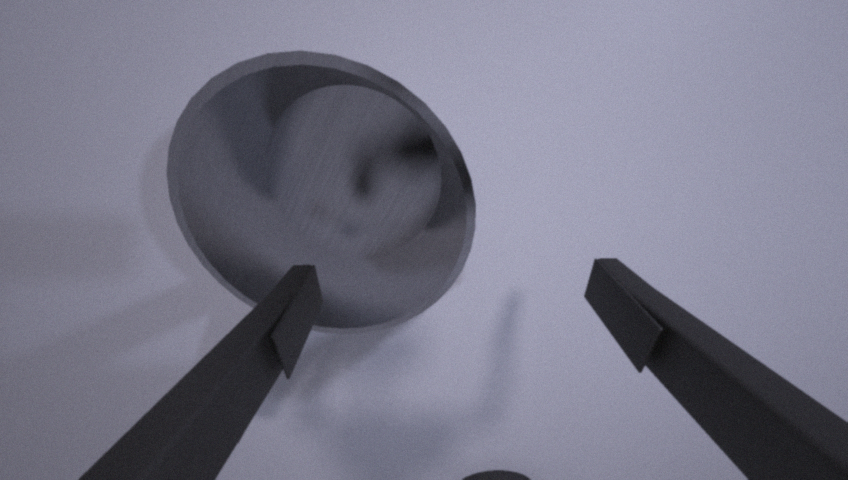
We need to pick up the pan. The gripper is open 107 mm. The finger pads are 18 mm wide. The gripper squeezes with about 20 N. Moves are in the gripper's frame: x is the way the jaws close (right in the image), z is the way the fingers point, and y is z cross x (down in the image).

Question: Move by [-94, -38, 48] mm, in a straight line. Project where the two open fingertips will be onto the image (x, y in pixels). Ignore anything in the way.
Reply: [140, 163] and [361, 157]

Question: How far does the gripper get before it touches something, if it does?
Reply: About 39 mm
